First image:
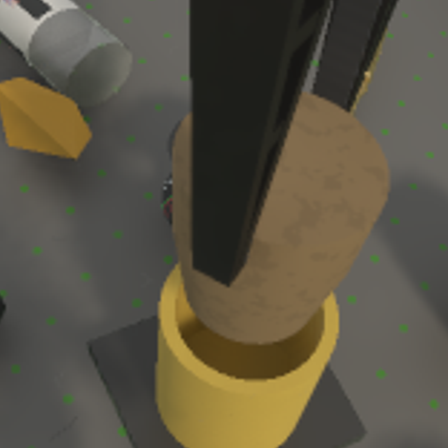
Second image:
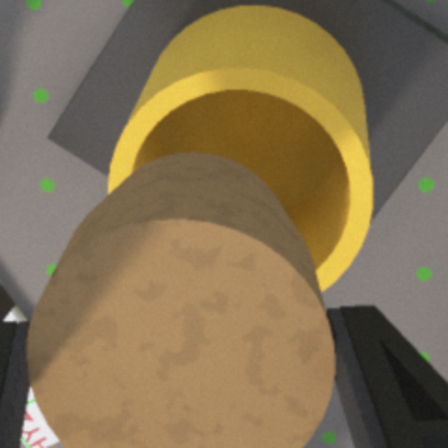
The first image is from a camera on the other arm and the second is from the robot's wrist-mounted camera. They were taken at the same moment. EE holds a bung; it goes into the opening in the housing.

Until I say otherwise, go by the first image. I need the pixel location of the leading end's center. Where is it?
(250, 285)

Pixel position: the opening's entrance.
(250, 311)

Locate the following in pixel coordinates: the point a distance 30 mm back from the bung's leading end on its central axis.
(277, 180)

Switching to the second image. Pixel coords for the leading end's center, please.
(193, 243)

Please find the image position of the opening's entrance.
(238, 196)

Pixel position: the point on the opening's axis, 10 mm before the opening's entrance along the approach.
(234, 220)

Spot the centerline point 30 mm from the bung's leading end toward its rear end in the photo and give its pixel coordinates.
(181, 342)

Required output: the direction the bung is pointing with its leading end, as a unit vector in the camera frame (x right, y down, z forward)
[0.09, -0.32, 0.94]

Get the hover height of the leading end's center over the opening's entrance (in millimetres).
17.8 mm

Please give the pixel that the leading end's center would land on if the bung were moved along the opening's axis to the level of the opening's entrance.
(204, 197)

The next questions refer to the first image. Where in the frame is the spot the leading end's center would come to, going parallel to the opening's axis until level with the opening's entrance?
(240, 329)

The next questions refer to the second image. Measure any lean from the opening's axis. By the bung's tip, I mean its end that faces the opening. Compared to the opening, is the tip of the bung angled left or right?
Left.

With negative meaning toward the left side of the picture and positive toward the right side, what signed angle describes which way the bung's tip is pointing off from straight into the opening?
-3°

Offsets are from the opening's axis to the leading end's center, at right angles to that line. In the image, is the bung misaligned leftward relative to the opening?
Yes

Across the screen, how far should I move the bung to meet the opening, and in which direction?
4.8 mm to the right

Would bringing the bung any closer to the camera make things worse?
No

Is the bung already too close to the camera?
No
